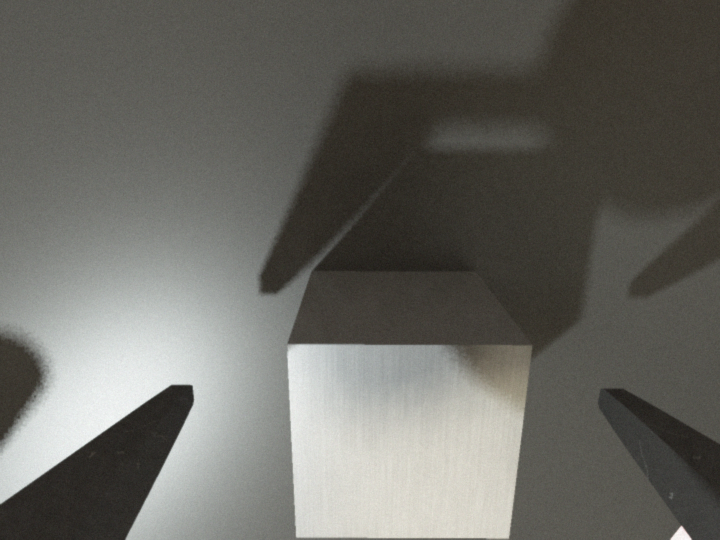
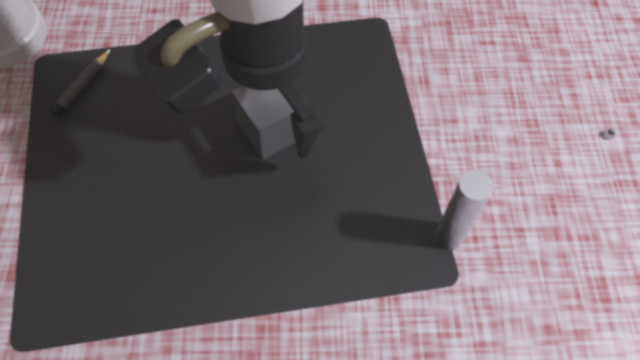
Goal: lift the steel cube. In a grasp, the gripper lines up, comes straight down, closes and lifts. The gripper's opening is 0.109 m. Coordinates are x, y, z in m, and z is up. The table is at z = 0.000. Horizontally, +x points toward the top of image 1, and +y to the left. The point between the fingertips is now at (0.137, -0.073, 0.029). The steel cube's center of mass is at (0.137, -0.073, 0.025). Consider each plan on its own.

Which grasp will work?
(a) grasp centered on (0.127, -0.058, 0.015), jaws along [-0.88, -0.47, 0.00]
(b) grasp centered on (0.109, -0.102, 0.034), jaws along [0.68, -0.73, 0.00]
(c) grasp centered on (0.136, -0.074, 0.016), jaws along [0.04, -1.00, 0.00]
(c)
